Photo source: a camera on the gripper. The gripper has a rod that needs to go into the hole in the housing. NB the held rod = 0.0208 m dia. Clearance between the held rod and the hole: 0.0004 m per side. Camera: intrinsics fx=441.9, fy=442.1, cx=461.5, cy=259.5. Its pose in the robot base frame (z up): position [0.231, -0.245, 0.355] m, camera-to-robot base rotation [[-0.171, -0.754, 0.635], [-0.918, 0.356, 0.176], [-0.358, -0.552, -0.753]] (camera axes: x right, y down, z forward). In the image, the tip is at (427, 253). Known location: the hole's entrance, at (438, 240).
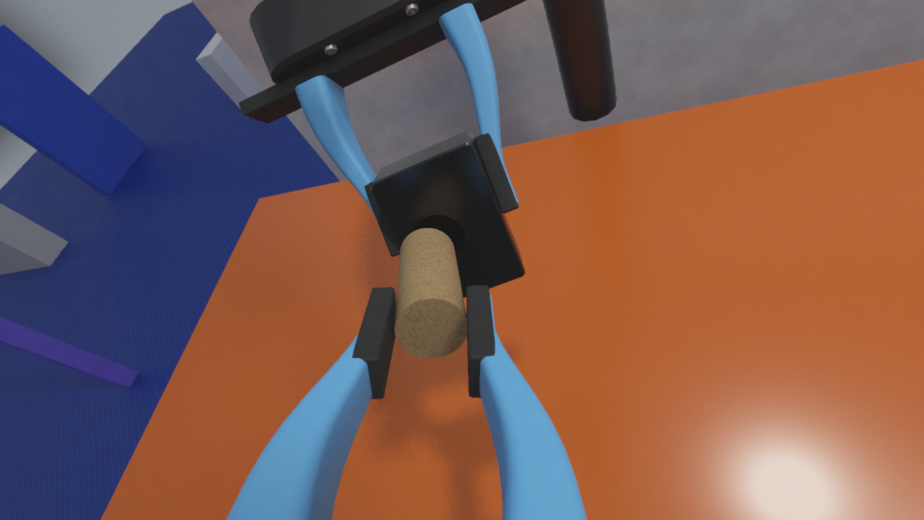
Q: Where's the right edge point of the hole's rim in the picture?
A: (465, 243)

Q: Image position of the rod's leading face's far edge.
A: (424, 276)

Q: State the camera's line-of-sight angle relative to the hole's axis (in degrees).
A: 24.8

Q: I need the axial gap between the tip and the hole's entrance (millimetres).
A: 6.9

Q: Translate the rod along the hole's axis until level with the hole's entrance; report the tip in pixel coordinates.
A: (428, 245)

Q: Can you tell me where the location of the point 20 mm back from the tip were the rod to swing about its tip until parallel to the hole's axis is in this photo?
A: (423, 279)

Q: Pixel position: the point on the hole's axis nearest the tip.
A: (437, 248)

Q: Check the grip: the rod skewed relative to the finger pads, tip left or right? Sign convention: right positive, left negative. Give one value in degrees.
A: -4.9

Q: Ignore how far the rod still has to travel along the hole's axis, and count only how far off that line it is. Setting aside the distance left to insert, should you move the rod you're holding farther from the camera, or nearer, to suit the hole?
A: Nearer

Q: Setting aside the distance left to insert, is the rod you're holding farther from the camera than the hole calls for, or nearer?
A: Farther

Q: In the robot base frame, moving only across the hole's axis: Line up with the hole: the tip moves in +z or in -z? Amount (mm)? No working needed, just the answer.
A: 0.4 mm +z

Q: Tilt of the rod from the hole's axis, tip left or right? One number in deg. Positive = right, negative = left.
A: -4.8

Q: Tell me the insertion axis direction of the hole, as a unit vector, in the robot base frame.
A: [0.91, 0.00, -0.41]

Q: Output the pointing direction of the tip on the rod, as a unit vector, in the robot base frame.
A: [0.92, 0.08, -0.38]

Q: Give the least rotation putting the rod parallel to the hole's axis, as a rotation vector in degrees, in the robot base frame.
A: [-2, 2, -4]

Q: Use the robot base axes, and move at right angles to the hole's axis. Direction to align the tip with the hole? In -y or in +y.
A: -y

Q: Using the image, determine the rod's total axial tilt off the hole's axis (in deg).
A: 4.9
